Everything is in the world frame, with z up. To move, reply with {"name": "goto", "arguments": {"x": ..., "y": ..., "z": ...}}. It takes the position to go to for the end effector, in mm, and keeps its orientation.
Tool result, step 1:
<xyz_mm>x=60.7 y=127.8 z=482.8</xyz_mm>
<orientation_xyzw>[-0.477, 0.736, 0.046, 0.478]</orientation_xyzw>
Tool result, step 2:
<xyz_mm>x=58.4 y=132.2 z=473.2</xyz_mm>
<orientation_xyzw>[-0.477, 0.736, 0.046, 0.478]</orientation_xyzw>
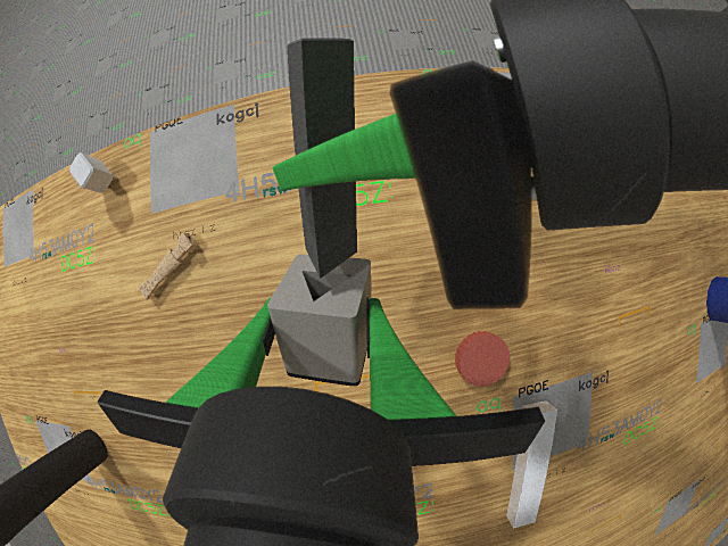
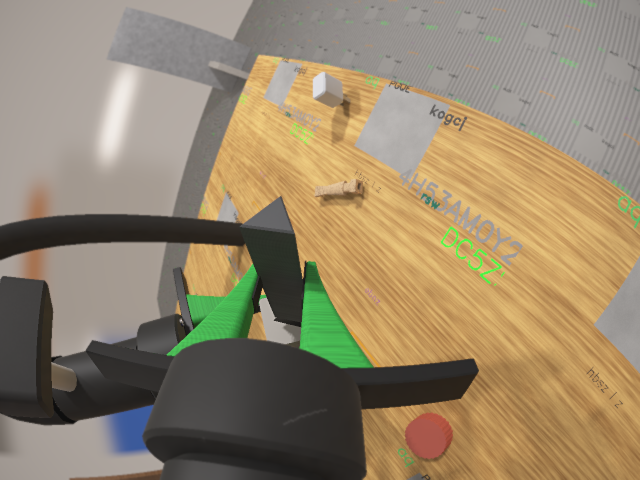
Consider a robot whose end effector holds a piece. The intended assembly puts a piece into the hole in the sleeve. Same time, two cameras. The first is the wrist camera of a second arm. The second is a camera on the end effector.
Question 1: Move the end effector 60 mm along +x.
{"name": "goto", "arguments": {"x": 118.4, "y": 132.2, "z": 473.2}}
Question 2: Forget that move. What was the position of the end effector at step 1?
x=60.7 y=127.8 z=482.8
